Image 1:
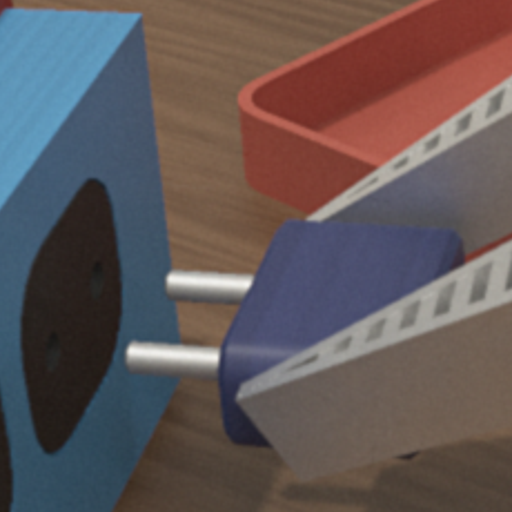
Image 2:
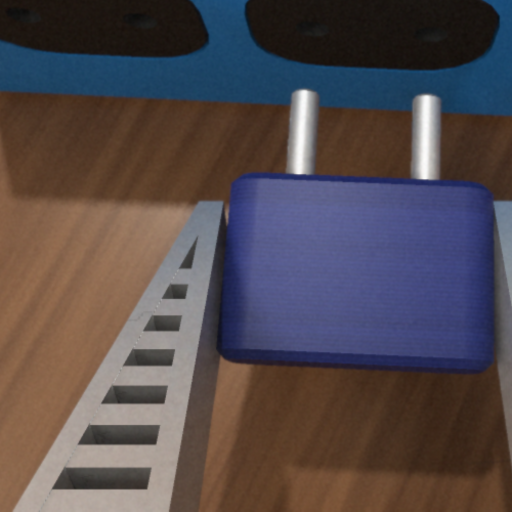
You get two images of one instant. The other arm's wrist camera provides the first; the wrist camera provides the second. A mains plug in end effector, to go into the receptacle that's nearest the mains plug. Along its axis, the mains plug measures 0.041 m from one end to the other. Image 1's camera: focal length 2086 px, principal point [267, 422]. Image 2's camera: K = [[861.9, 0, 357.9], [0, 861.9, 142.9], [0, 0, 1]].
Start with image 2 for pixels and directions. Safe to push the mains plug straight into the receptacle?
Yes. It's lined up and straight, so slide it straight in.
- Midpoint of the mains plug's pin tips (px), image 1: [149, 320]
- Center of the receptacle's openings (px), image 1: [75, 315]
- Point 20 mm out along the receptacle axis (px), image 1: [211, 325]
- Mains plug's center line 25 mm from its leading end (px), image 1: [324, 332]
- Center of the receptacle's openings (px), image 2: [371, 31]
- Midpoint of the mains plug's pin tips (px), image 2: [366, 95]
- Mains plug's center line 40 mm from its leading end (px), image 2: [355, 357]
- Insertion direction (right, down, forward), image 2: [0.05, -0.95, 0.30]
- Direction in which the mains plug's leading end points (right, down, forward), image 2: [0.04, -0.95, 0.30]
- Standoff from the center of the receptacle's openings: 1.10 cm
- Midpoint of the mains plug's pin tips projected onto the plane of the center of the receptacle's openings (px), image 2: [369, 31]
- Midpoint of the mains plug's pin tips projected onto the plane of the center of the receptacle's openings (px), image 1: [74, 315]
